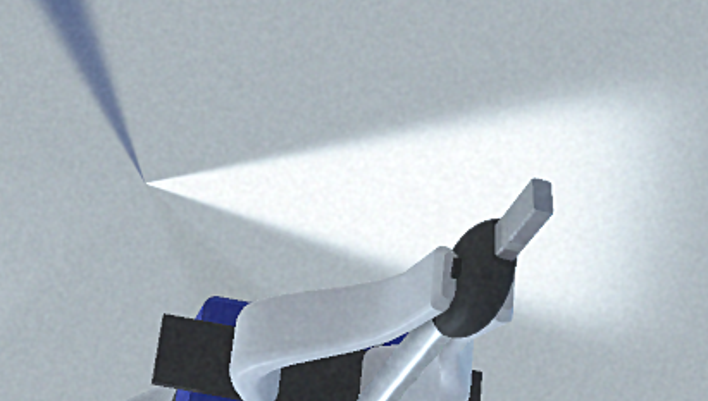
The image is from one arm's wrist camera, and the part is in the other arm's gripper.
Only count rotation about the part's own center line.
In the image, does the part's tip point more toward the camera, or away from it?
toward
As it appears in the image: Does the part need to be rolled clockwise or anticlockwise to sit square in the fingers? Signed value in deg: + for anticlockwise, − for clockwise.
+4.8
